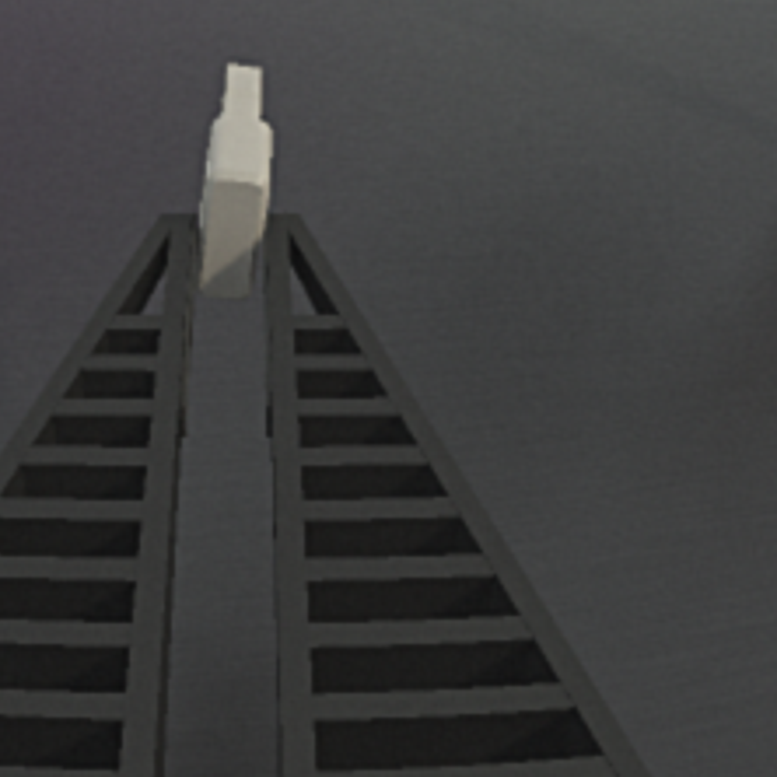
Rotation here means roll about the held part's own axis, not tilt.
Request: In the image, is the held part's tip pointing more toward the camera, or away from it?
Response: away
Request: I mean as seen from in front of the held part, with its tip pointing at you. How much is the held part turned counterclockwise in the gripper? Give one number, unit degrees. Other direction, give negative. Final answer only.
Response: 8
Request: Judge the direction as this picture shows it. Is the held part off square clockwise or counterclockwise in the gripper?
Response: clockwise
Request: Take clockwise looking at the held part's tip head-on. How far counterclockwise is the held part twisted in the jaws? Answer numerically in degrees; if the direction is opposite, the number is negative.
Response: 8
